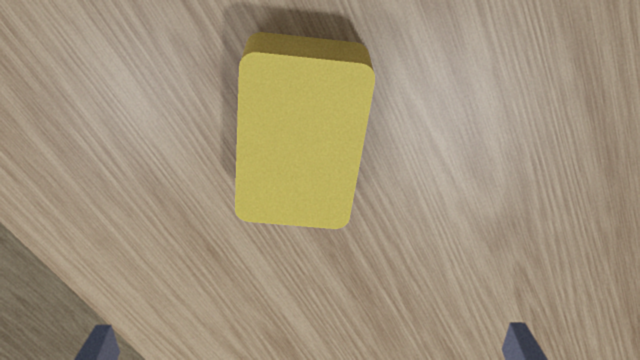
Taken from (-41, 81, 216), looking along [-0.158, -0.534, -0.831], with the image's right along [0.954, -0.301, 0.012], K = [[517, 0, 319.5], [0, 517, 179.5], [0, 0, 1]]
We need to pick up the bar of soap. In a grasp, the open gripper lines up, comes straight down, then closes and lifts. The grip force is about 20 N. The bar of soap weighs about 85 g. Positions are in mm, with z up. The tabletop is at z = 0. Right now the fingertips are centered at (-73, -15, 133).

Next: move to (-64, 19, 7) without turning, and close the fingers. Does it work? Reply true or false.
false

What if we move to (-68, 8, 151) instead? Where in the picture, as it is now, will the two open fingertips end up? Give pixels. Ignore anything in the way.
(43, 334) and (544, 331)

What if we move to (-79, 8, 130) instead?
(45, 270) and (464, 268)

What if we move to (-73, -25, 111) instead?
(158, 296) and (485, 295)
